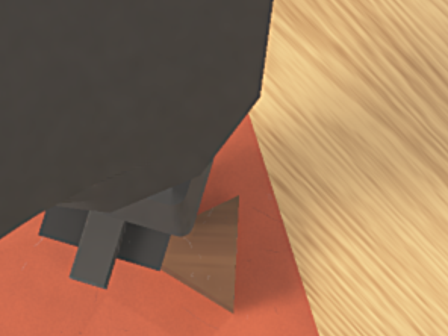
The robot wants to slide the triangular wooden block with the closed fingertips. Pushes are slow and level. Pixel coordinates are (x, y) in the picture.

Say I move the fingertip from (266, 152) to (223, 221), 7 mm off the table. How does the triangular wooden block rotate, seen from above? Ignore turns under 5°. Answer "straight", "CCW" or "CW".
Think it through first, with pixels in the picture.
In the picture, it goes mostly down.
The center of mass is at (202, 254).
The push's line passes through the center of mass.
Pushing down, through the center of mass, slides it with almost no turn.
Answer: straight
